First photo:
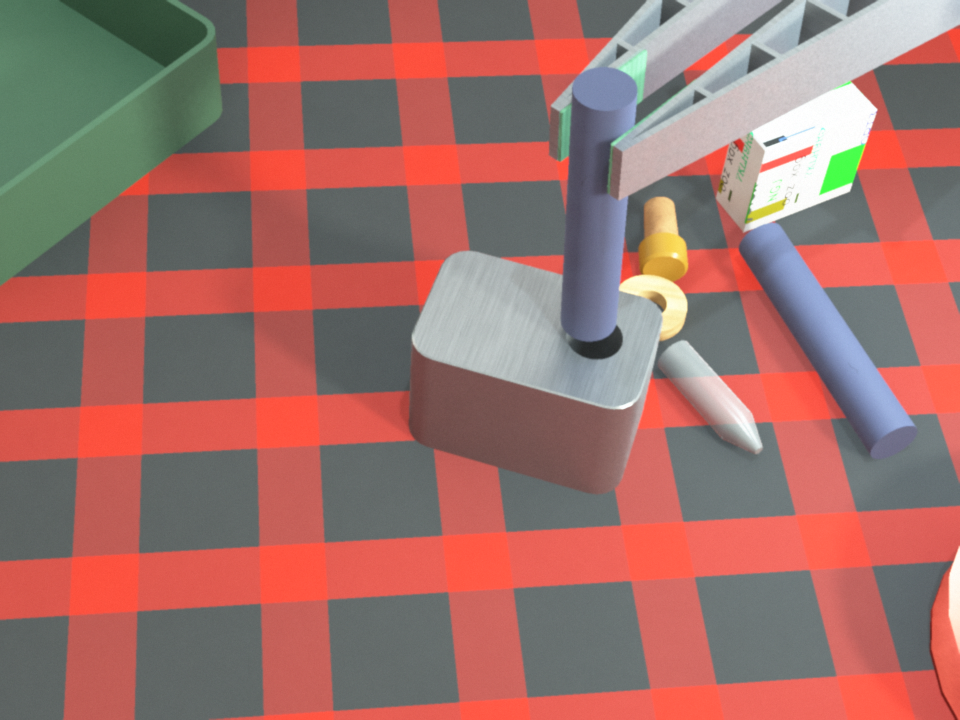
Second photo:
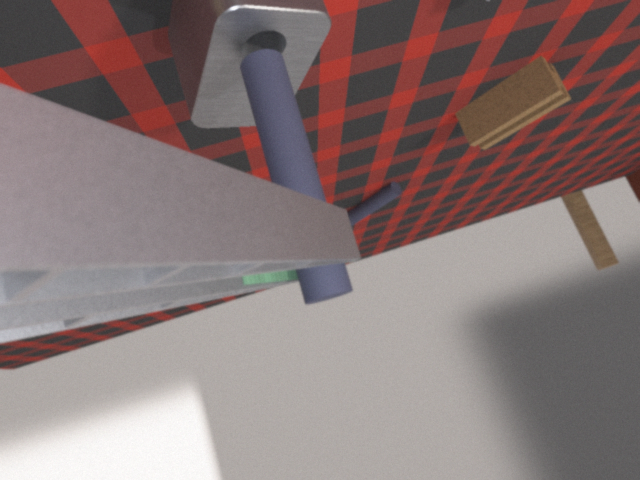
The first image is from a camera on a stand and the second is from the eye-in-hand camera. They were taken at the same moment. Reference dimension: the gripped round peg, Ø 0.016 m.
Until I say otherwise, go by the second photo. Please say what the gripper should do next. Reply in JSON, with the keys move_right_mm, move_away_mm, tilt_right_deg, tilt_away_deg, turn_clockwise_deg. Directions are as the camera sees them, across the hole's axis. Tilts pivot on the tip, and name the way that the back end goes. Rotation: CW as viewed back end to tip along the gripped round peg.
{"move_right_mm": 2.8, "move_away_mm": -1.7, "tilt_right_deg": 2, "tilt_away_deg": -3, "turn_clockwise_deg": 0}
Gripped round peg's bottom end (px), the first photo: x=588, y=319
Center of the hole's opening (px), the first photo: x=594, y=337
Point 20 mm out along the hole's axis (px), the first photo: x=602, y=292
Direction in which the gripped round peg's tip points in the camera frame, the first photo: [0.00, 0.63, 0.78]
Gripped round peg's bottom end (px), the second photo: x=261, y=63
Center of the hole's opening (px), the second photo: x=264, y=47
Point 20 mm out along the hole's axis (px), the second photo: x=280, y=94
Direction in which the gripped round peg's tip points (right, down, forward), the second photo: [-0.27, -0.94, 0.21]
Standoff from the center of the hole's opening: 0.5 cm
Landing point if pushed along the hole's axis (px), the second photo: x=258, y=53
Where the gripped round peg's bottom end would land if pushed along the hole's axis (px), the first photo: x=586, y=330
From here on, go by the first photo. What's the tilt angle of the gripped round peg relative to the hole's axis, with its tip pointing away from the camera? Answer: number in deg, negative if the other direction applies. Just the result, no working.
-1
